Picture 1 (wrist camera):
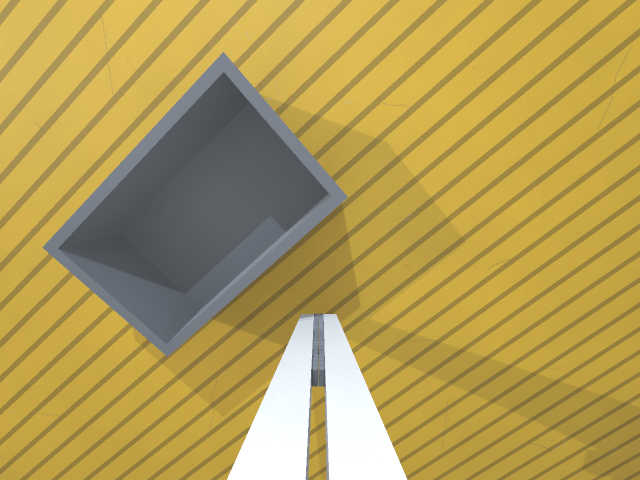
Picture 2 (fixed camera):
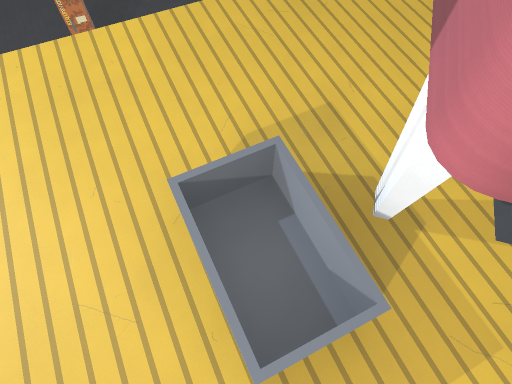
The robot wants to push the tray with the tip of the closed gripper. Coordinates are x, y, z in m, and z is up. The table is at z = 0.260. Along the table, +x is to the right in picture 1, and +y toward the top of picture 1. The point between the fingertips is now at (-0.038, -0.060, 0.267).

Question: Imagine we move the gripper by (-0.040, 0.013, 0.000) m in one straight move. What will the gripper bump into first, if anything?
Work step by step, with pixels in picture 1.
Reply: Path of the gripper's tip: (318, 320) to (236, 296)
Height above the table: 0.007 m to 0.007 m
After 0.032 m, a finger hits the tray at (210, 318).
Answer: The tray

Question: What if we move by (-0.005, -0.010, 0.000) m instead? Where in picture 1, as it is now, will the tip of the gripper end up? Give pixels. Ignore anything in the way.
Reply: (308, 338)

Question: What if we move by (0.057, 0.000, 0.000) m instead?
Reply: (431, 319)
